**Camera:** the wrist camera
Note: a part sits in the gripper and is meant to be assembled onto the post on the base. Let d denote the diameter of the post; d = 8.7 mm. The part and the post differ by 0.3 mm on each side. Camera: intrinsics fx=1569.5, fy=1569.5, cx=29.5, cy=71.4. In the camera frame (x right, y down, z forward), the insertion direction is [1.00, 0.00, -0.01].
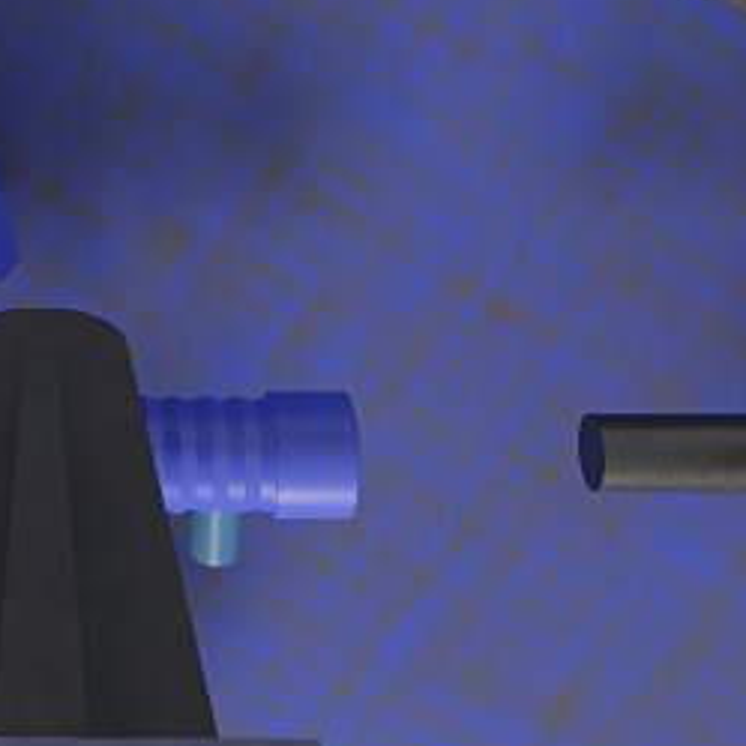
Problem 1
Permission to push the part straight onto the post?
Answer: Yes. It's lined up and straight, so guide it straight on.
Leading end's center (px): (348, 454)
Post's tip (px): (591, 452)
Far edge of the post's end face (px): (578, 452)
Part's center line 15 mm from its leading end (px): (215, 453)
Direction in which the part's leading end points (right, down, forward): [1.00, 0.00, 0.00]
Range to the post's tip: 19.3 cm
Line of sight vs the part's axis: 79 deg
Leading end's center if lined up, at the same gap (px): (348, 451)
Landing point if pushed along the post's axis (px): (590, 454)
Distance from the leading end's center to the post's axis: 0.3 mm
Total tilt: 0 deg
